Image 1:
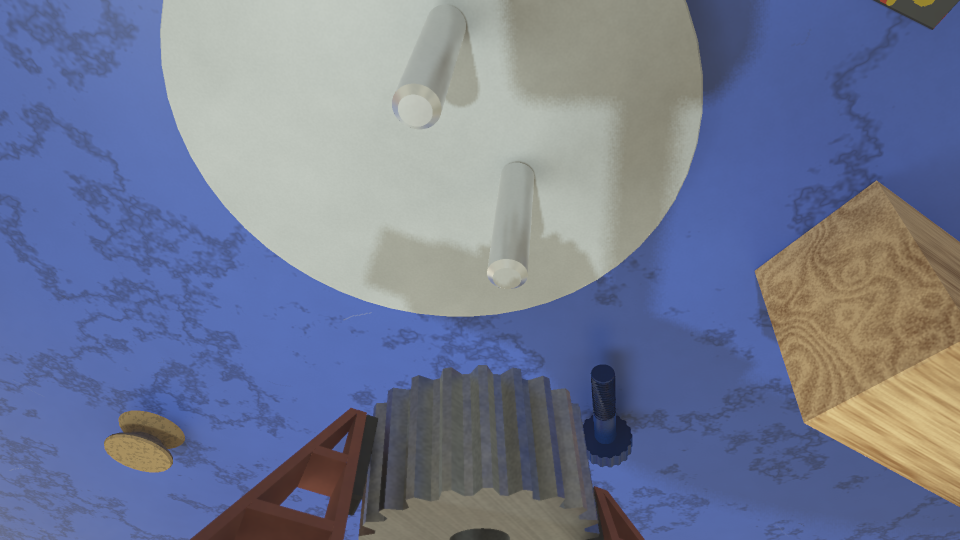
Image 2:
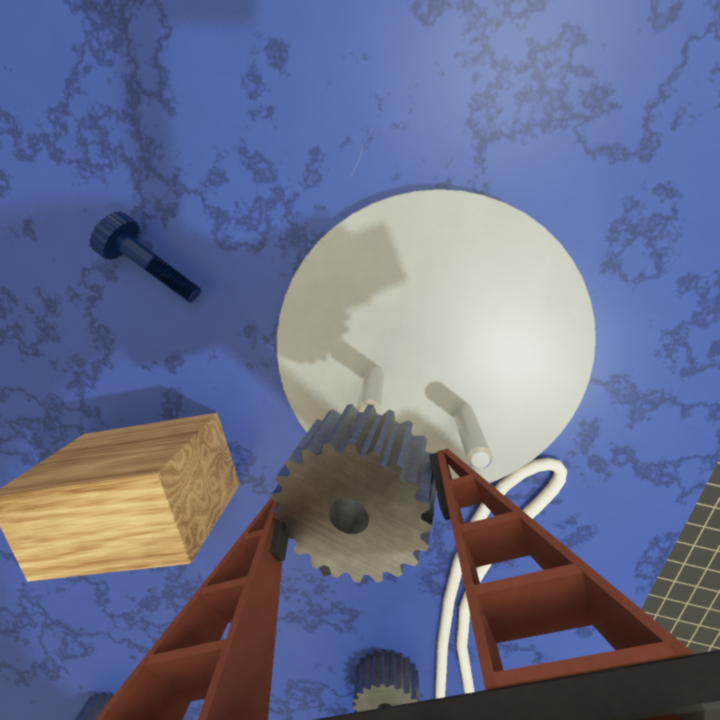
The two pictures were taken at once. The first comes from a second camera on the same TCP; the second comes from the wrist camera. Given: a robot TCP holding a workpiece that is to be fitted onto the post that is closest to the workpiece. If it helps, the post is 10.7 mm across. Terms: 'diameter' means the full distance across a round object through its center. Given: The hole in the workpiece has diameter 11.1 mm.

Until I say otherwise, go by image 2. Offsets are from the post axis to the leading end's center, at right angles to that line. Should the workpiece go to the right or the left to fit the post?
It should go to the left.
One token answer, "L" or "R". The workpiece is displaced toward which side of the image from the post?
R
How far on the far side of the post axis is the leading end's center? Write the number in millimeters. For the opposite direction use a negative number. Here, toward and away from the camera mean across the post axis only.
-2
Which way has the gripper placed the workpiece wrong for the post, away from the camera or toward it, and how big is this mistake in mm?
Toward the camera, 2 mm.
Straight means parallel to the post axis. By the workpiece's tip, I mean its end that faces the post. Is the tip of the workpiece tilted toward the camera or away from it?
toward
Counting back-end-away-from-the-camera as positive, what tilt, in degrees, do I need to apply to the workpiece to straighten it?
-3.4 degrees
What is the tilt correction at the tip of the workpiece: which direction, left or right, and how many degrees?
Left, 7.9°
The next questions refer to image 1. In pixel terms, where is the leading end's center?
[476, 425]
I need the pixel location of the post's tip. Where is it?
[506, 278]
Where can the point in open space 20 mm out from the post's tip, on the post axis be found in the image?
[501, 336]
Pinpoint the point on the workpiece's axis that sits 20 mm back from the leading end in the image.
[479, 522]
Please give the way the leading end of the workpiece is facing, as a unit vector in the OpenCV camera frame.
[-0.03, -0.73, 0.69]
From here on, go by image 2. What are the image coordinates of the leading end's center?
[367, 467]
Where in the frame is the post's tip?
[368, 412]
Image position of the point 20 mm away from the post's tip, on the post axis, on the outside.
[364, 435]
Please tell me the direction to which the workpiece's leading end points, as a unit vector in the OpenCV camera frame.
[0.23, -0.31, 0.92]
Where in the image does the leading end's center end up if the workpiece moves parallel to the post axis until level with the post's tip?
[374, 408]
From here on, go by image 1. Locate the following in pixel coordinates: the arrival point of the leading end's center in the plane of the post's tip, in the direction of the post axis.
[494, 276]
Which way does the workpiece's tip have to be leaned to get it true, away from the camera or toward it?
Away
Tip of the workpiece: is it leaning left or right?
Left.
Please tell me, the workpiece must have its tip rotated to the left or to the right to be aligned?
To the right.
